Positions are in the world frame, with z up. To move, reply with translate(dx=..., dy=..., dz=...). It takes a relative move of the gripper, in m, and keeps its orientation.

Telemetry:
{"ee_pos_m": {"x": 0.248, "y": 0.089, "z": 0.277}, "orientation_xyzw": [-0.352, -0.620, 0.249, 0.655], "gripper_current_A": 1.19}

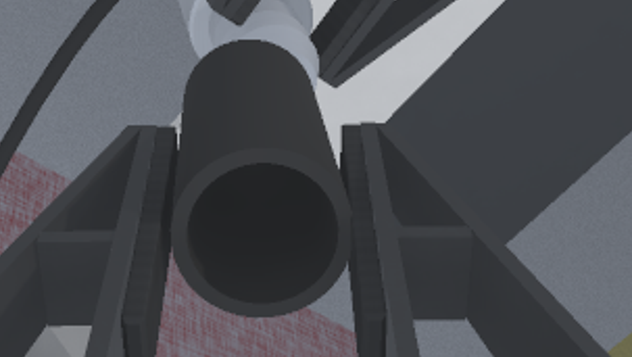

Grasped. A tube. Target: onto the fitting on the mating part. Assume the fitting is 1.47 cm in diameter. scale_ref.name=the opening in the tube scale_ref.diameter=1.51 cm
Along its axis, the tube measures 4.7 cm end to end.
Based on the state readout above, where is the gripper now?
{"x": 0.248, "y": 0.089, "z": 0.277}
